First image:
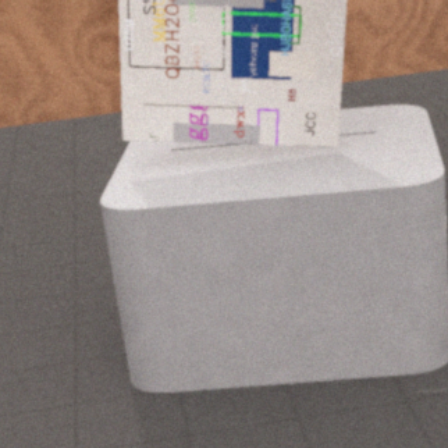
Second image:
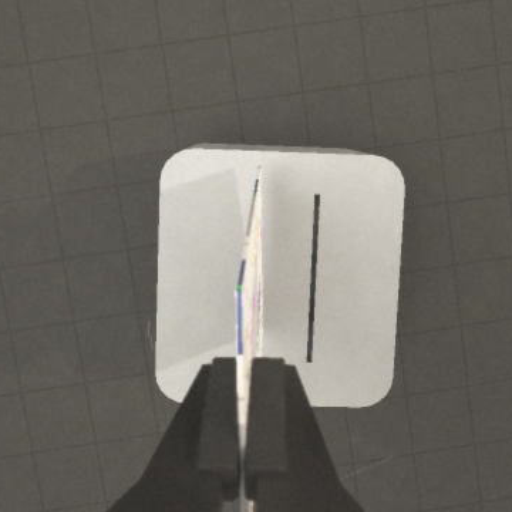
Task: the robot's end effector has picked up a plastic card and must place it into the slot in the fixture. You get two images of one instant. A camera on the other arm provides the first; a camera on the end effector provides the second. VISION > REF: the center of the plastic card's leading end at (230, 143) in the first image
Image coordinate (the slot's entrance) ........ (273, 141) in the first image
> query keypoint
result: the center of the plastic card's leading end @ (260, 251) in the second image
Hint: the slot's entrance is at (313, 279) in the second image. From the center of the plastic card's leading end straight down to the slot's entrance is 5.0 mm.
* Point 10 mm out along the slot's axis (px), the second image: (317, 288)

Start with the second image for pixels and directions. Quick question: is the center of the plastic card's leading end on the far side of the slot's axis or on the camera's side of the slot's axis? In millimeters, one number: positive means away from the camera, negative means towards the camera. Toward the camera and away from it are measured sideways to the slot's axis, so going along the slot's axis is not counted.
-15

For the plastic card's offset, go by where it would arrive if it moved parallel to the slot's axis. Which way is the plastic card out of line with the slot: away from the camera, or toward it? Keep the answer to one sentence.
It is out of line toward the camera.
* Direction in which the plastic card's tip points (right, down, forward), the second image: [0.04, -0.22, 0.97]
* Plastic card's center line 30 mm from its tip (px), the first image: (232, 22)

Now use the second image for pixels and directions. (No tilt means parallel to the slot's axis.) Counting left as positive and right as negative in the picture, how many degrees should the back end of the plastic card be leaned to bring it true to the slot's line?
-6°

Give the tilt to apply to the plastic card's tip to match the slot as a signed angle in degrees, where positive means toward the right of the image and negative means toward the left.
-6°

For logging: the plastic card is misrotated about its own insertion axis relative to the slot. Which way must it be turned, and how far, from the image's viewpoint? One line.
clockwise 3 degrees

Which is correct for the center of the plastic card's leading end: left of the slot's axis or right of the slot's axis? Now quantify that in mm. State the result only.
Left, 13 mm
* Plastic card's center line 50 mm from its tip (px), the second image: (252, 334)

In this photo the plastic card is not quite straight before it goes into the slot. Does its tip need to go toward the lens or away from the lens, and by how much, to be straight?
Away from the lens, 6°
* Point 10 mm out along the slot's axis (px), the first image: (269, 103)
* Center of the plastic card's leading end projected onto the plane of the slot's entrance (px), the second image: (259, 248)
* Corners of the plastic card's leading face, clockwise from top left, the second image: (258, 170), (261, 170), (262, 328), (259, 328)
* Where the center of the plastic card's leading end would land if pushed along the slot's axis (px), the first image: (233, 162)
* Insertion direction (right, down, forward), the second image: [-0.03, -0.09, 1.00]

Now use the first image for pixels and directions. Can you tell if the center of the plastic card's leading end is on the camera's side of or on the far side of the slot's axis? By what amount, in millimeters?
Camera's side, 17 mm

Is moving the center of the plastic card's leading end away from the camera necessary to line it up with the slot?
Yes
